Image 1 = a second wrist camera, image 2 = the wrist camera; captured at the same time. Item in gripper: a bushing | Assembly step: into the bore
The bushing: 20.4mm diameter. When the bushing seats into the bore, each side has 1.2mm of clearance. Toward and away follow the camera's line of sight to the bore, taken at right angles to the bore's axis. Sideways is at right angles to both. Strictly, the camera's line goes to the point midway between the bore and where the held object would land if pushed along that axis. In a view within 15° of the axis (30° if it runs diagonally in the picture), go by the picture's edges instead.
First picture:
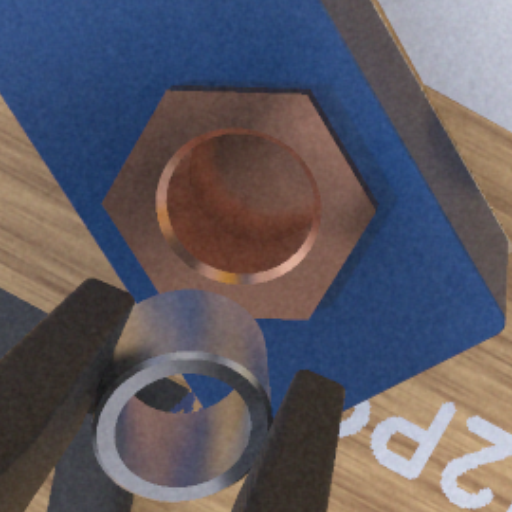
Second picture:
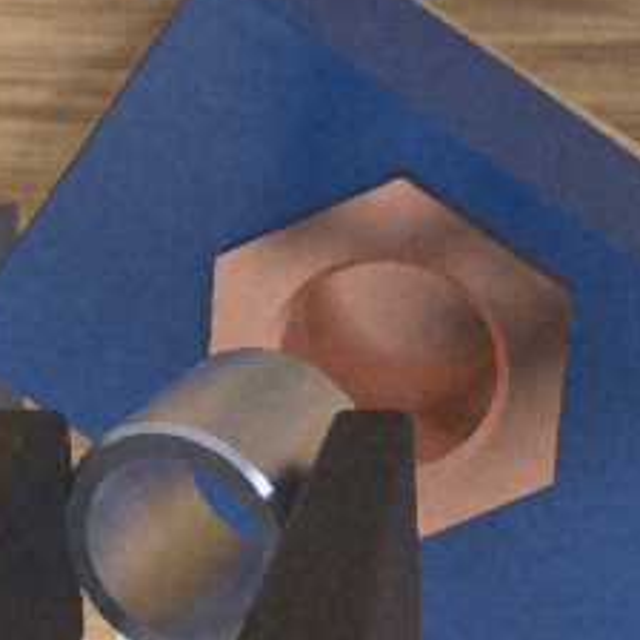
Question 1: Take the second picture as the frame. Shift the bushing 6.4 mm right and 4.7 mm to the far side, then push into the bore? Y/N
No. Swing the bushing's tail end 13 degrees right and 7 degrees to the near side, pivoting on its leading end. Then make that move, and push it straight in.
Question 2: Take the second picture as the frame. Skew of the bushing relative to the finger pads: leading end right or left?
right
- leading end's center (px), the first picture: (184, 361)
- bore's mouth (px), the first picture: (238, 207)
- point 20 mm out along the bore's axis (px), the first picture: (206, 258)
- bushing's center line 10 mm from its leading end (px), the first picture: (183, 406)
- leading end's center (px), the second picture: (268, 461)
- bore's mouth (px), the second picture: (386, 372)
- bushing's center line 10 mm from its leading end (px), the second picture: (207, 518)
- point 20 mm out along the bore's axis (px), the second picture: (349, 460)
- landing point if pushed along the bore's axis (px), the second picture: (346, 307)
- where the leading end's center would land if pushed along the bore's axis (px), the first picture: (244, 256)
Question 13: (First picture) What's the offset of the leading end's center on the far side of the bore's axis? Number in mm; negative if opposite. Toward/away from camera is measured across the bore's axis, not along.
6.5
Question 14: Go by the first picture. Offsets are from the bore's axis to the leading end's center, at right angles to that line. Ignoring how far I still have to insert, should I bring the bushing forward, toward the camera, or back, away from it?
I should bring it forward.
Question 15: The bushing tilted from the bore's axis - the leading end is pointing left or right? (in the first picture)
left
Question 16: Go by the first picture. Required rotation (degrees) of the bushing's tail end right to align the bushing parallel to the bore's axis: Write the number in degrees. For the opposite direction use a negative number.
-15
